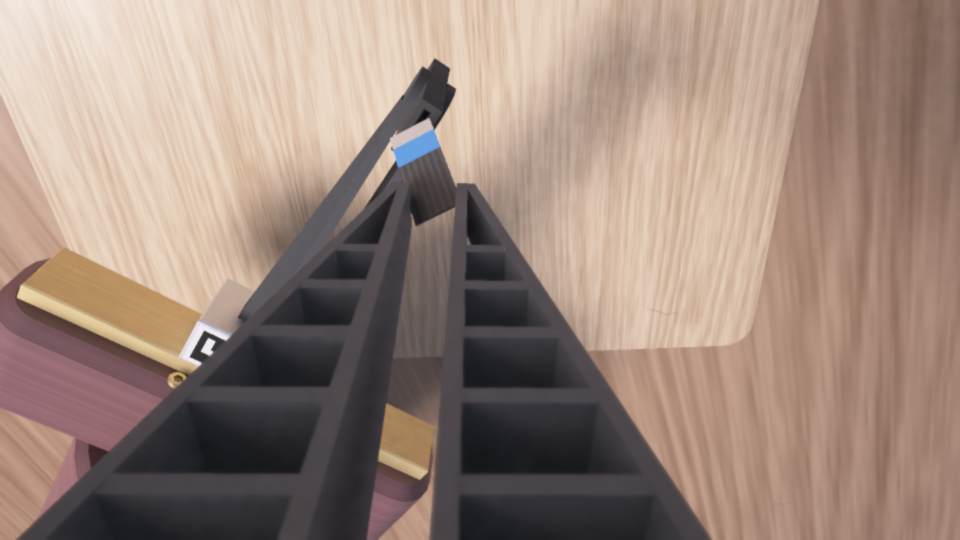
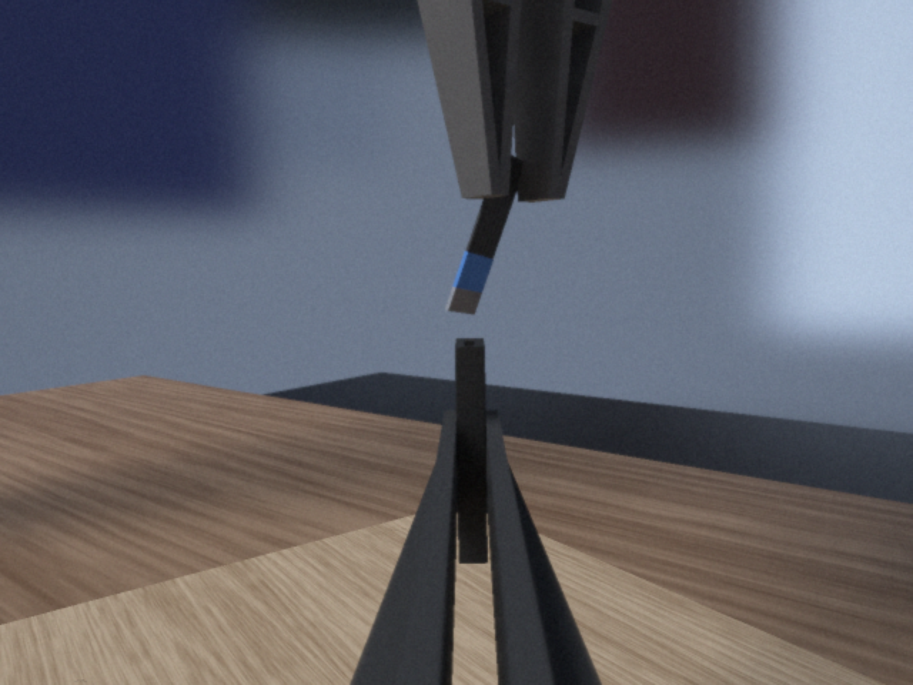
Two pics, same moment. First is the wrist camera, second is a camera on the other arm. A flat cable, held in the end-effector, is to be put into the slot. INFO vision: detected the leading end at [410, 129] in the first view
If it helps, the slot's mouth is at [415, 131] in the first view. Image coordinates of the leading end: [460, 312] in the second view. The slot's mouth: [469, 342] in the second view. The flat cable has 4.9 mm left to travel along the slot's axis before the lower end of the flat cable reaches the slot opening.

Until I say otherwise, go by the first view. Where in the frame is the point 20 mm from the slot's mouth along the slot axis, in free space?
[405, 168]
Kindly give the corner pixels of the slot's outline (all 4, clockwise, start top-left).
[424, 109], [431, 114], [407, 151], [400, 147]
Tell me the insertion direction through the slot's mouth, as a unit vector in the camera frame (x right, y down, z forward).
[0.00, -0.52, 0.86]
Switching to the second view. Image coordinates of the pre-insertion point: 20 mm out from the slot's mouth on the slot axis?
[467, 220]
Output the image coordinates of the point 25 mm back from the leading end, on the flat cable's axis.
[510, 167]
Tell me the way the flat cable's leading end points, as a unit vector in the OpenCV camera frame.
[-0.32, 0.93, 0.15]
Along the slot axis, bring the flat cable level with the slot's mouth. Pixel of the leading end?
[460, 341]
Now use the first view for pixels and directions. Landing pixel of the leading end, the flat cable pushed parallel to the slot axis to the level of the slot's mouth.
[412, 121]
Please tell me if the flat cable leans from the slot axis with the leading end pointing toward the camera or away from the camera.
Toward
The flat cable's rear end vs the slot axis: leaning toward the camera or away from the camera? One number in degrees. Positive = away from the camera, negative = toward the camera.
8
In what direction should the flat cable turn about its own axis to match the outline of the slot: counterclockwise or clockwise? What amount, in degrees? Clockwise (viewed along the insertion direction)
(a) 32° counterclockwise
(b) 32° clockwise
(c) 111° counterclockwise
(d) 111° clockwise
a
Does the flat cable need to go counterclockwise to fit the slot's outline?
Yes
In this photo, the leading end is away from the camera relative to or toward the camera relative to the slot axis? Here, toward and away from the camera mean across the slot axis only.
Toward
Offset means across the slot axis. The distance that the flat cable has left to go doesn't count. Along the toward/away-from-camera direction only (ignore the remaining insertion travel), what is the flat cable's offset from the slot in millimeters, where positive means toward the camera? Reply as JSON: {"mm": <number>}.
{"mm": 1.7}
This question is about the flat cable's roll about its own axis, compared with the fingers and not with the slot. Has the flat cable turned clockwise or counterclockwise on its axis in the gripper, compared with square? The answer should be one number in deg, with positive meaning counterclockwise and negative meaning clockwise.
23
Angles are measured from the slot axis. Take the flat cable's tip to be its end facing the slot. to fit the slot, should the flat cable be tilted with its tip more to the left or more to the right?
right
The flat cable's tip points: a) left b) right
a
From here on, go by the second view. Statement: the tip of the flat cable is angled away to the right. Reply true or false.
false
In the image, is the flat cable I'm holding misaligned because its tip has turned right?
No
